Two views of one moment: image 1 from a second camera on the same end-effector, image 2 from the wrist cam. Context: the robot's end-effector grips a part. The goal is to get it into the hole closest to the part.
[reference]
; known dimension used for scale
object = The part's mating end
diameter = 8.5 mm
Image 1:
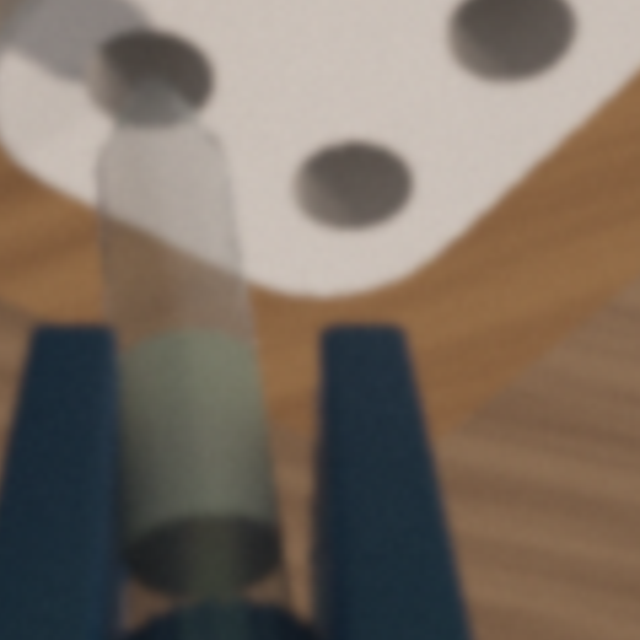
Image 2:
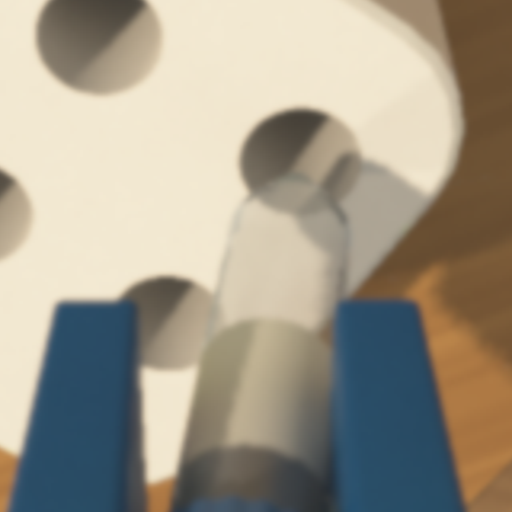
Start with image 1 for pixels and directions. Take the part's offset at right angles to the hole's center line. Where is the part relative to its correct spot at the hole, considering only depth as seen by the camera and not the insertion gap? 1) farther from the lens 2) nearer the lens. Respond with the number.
2

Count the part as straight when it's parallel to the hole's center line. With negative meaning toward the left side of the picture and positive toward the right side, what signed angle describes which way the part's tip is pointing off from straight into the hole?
-6°

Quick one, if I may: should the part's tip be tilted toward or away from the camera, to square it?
Away

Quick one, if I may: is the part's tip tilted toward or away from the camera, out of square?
Toward

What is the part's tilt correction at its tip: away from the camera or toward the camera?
The tip needs 2° away from the camera.
